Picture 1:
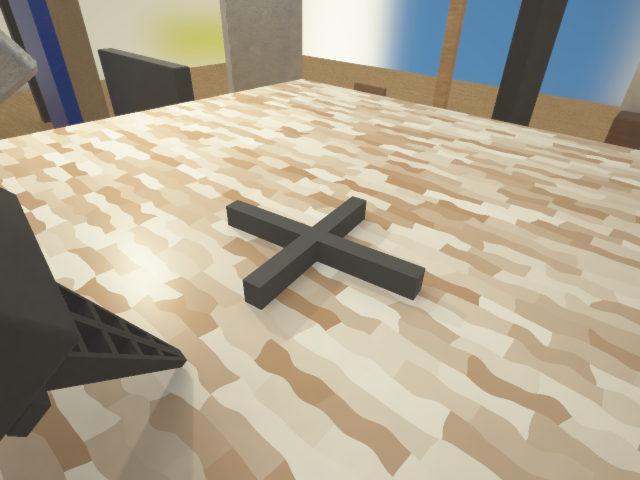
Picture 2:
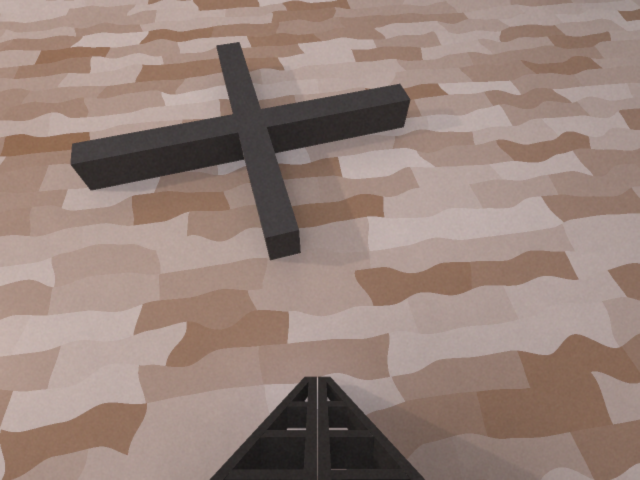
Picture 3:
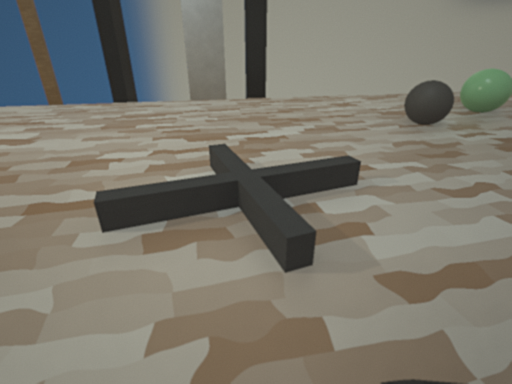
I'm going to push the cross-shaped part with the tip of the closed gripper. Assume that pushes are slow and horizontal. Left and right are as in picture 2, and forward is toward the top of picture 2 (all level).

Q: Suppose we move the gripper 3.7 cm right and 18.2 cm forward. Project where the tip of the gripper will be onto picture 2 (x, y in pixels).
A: (378, 75)

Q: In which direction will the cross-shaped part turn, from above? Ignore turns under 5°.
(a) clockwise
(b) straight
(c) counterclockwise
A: c
